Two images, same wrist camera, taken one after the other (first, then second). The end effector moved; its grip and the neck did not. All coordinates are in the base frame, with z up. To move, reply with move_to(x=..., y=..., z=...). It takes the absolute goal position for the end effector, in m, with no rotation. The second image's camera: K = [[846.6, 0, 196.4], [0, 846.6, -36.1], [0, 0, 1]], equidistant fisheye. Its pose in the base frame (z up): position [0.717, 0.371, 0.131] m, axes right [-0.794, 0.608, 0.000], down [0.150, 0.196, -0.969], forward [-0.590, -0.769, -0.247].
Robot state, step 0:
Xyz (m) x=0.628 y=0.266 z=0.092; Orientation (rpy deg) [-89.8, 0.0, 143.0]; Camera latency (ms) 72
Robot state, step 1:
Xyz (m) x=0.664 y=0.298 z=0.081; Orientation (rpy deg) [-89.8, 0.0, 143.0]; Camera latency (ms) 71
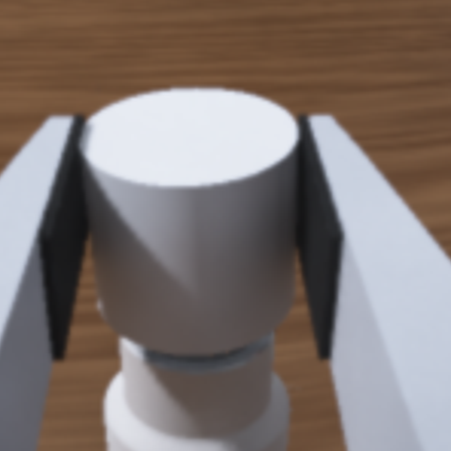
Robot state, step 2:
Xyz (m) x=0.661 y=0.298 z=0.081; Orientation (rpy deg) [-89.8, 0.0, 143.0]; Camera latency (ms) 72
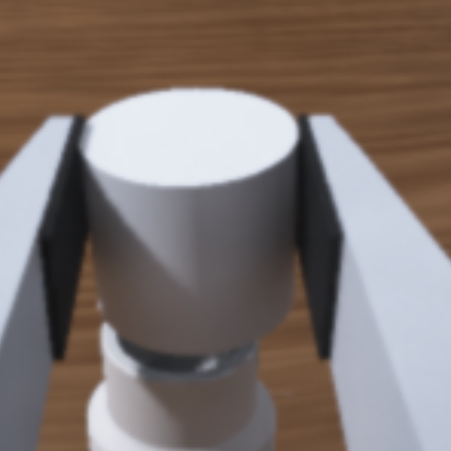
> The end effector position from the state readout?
x=0.661 y=0.298 z=0.081

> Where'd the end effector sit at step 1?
x=0.664 y=0.298 z=0.081
